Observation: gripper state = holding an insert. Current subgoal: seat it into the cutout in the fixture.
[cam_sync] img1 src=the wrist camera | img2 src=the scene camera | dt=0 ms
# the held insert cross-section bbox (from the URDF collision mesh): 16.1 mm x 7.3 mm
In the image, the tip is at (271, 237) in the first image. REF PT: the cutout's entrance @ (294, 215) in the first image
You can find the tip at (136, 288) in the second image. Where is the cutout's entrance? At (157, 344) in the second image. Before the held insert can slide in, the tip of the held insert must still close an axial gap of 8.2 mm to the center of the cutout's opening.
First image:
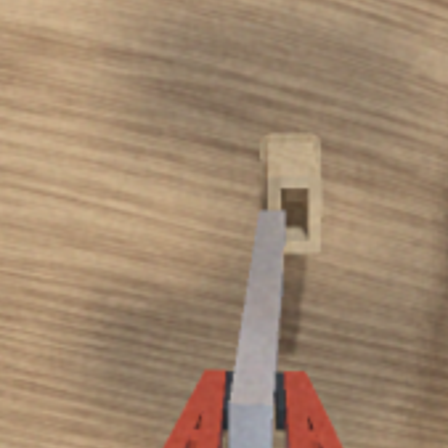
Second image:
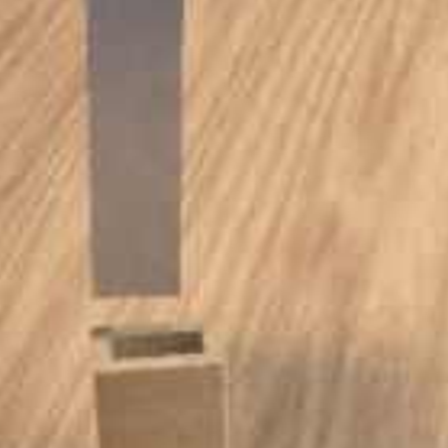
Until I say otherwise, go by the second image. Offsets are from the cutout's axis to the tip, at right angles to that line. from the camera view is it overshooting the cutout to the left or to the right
to the left
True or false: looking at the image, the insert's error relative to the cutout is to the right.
False
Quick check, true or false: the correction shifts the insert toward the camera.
True
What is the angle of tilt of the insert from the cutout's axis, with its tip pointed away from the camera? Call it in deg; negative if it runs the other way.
-3
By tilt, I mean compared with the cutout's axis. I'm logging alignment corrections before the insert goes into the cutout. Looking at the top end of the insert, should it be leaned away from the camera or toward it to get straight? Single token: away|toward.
toward
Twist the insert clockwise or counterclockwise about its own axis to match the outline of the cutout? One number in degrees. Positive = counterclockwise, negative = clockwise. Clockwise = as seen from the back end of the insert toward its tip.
3
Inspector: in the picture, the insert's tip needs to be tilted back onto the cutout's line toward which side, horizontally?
Right
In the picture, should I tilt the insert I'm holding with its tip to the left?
No
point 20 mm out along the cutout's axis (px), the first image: (297, 243)
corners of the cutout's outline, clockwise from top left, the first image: (280, 188), (308, 188), (308, 241), (281, 242)
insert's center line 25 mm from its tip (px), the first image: (267, 273)
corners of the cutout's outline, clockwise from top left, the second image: (110, 336), (201, 329), (205, 353), (112, 360)
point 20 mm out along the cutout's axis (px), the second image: (152, 248)
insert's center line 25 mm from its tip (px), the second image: (135, 162)
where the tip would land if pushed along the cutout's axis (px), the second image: (138, 326)
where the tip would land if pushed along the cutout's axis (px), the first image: (271, 226)
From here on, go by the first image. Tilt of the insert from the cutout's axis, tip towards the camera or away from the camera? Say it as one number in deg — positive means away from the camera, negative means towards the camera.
3
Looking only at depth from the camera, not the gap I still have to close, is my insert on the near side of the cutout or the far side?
It's on the far side.
